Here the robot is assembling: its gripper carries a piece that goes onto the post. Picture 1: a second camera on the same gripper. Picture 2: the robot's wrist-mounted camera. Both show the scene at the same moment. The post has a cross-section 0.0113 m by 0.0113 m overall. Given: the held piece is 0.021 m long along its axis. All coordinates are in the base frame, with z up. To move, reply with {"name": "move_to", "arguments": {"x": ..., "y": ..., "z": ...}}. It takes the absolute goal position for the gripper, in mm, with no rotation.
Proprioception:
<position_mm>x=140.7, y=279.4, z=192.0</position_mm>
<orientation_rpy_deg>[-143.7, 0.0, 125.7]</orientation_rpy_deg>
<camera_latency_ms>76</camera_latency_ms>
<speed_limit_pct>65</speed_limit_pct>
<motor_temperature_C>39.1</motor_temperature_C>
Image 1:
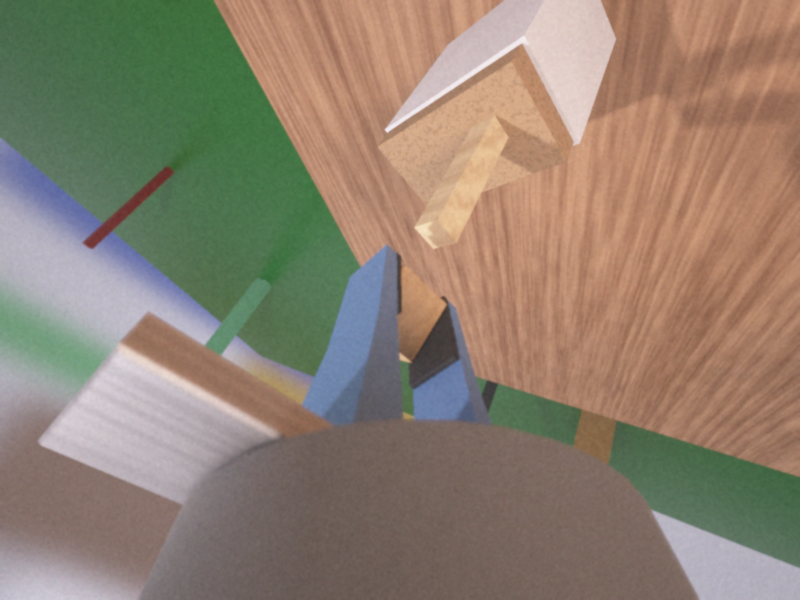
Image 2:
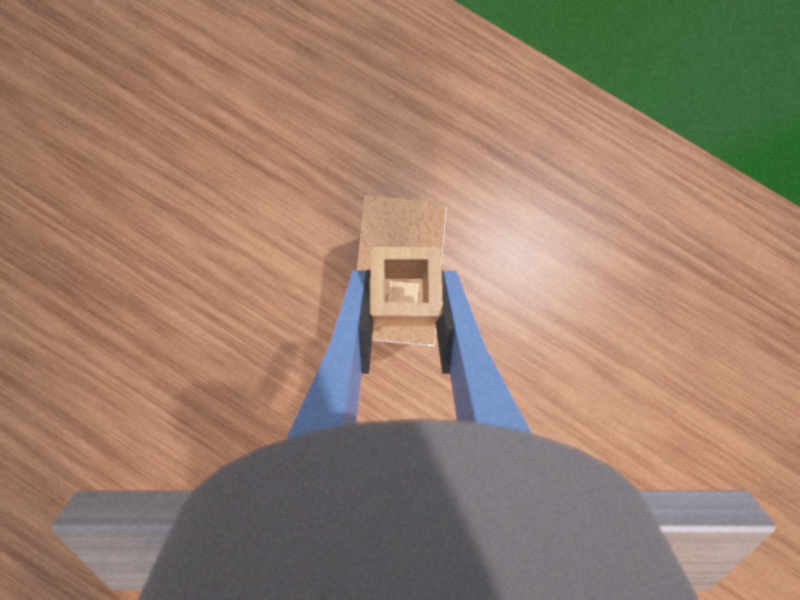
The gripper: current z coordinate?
192.0 mm
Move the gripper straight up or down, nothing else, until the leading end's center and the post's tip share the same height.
{"name": "move_to", "arguments": {"x": 140.7, "y": 279.4, "z": 168.6}}
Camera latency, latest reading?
76 ms
